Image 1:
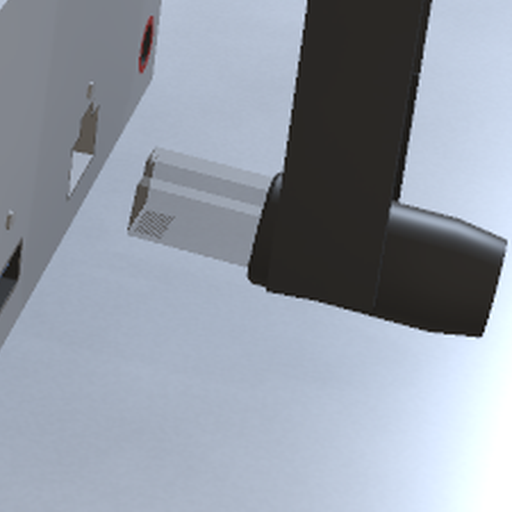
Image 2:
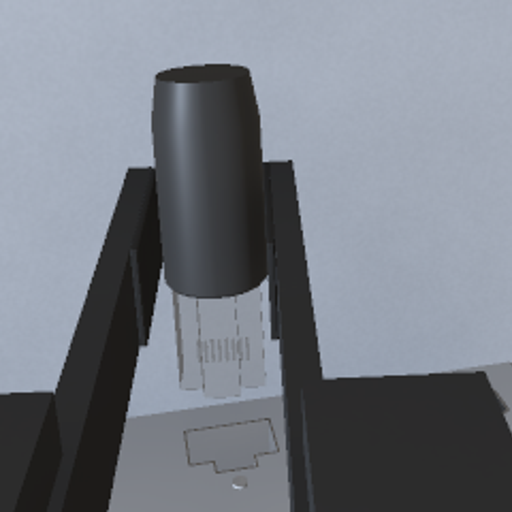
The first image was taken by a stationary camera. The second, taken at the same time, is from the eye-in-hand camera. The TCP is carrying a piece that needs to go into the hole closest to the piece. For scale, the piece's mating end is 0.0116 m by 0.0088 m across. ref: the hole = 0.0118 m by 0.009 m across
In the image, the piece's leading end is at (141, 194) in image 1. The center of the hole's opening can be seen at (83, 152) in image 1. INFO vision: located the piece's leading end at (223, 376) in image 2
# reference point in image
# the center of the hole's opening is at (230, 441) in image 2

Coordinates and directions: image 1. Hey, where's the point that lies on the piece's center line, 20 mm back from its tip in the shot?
(302, 237)
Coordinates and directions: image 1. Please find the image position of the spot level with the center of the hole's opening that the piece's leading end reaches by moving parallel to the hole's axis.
(80, 181)
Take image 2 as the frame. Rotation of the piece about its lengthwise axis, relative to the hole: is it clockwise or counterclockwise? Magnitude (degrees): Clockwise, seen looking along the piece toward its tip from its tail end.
9° clockwise
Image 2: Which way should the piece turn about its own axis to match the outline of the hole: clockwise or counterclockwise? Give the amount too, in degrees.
9° counterclockwise
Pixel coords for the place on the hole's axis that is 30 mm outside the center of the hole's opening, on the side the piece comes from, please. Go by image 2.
(217, 245)
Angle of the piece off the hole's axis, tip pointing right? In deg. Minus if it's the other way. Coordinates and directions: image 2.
0
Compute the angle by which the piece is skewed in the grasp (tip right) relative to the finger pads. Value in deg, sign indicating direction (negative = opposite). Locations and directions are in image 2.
0
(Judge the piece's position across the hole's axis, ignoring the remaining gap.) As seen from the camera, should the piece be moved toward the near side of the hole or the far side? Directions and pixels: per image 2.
near
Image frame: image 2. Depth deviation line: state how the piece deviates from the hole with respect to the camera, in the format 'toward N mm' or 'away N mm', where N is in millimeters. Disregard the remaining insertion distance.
away 4.0 mm
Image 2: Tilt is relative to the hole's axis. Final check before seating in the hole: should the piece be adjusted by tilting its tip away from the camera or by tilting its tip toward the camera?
It should be adjusted by tilting its tip 4° away from the camera.
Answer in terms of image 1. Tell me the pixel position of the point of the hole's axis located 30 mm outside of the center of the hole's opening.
(327, 202)
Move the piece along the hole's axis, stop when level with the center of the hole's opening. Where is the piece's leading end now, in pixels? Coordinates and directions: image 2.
(226, 423)
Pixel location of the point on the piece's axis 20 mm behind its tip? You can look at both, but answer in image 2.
(214, 243)
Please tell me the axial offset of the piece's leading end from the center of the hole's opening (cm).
0.78
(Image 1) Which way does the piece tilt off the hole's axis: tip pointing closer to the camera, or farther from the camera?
closer
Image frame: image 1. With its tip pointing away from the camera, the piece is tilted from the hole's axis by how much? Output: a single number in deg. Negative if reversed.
-2
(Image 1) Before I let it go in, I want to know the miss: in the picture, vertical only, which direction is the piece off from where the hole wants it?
Down
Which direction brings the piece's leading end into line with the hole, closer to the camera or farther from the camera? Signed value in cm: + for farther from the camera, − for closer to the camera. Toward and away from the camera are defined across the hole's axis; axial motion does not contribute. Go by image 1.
-0.20
